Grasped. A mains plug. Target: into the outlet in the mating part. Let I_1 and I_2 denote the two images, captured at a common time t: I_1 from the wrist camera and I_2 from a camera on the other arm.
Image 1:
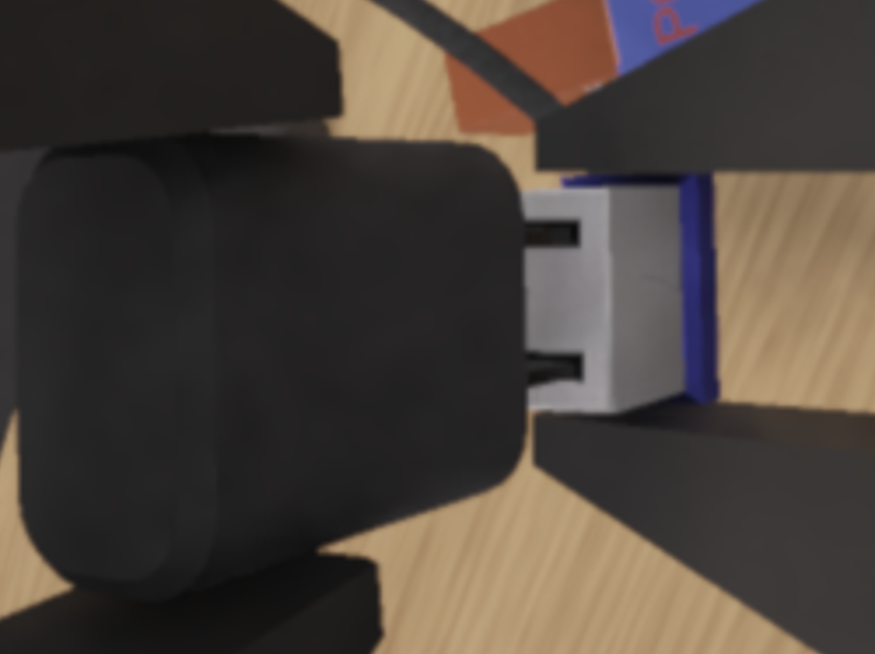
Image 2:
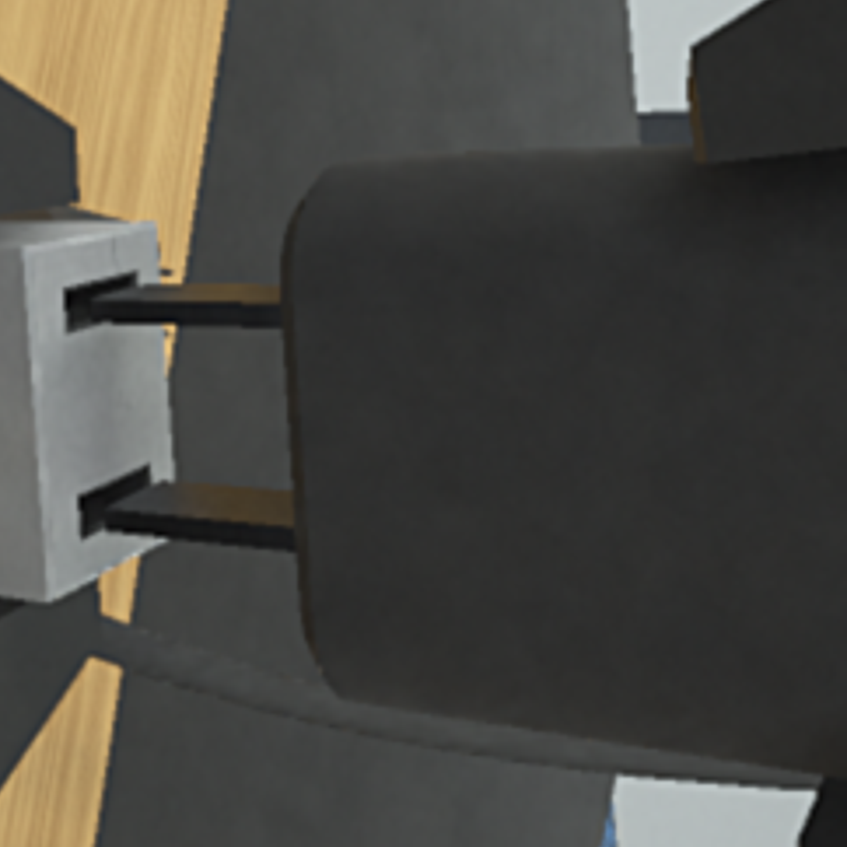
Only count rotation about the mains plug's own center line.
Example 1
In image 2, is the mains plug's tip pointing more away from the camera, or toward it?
away

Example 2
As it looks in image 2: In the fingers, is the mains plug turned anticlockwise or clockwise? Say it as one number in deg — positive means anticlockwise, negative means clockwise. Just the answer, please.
0
